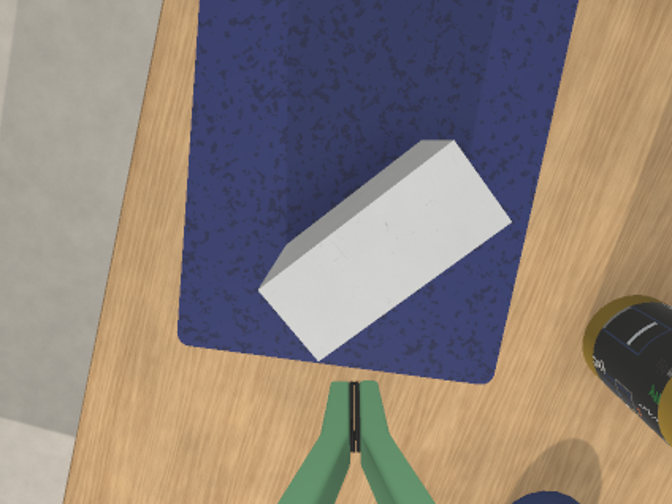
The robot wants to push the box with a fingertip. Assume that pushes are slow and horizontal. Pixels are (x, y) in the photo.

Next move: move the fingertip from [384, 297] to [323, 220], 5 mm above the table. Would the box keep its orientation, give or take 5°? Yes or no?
No
